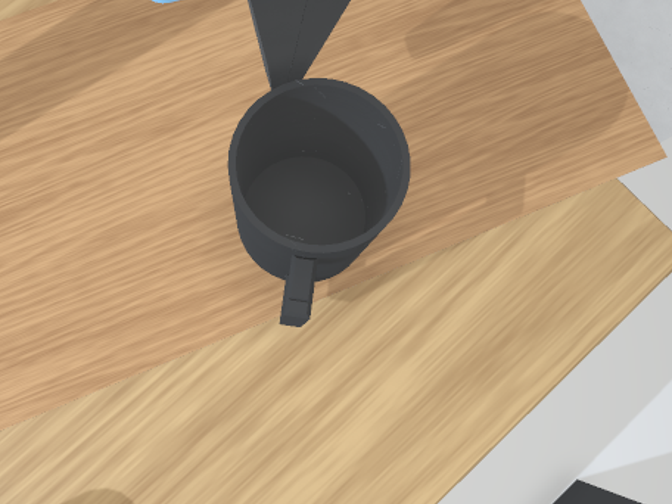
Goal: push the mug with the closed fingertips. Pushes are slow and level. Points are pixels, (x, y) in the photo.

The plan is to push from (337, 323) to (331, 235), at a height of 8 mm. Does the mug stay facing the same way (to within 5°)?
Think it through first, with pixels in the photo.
In the photo, it goes mostly up.
The center of mass is at (307, 208). Projected to the push's height, it's at (303, 223).
The push's line passes right of the center of mass.
Pushing up, right of the center of mass, turns it counterclockwise.
Answer: No
